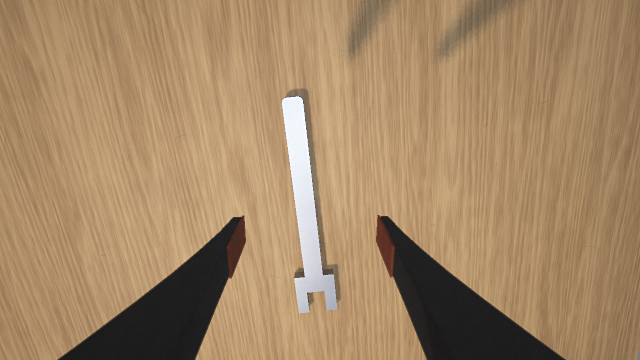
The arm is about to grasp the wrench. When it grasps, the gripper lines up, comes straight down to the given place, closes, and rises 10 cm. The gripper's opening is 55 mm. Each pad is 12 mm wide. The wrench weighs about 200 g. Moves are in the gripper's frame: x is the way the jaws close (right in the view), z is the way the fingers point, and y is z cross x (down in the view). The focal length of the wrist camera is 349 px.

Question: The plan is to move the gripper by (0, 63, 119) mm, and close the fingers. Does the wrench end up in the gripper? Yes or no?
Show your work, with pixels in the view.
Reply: Open fingertips: (276, 238) and (345, 238)
Their height above the table: 5 mm
Way in: clear.
The fingers overlap it by 4 mm from their tips.
Width at the pads: 15 mm
Once gripped, the pads press on it about 5° from head-on.
Weight: about 200 g
Center of mass: (307, 221), 13 mm horizontally from the middle of where it's gripped
The pads can hold that.
Answer: Yes
